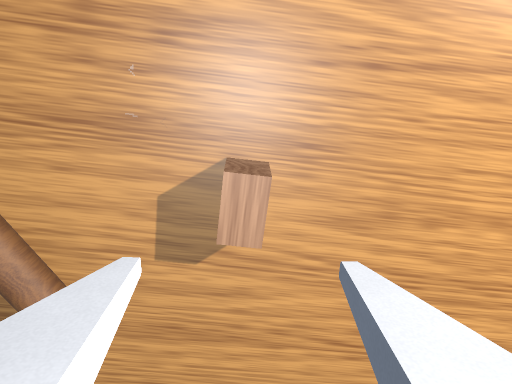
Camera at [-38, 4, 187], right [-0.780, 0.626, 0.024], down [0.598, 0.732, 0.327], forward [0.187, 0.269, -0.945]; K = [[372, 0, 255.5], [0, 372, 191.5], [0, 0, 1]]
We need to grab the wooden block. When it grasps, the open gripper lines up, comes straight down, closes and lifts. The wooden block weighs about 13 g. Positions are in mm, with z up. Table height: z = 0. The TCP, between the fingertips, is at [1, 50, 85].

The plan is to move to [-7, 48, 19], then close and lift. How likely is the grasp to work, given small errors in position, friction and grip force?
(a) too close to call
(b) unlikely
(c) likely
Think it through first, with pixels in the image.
Open fingertips: [186, 180] and [317, 183]
Their height above the table: 19 mm
Way in: clear.
The fingers overlap it by 8 mm from their tips.
Width at the pads: 22 mm
Once gripped, the pads press on it about 5° from head-on.
Weight: about 13 g
Center of mass: [243, 201], 12 mm horizontally from the middle of where it's gripped
The pads can hold that.
Answer: c

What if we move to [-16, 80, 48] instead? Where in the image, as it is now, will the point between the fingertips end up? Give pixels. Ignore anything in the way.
[319, 245]

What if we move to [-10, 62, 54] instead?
[285, 230]

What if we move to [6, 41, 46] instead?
[218, 208]

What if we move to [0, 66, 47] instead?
[268, 245]
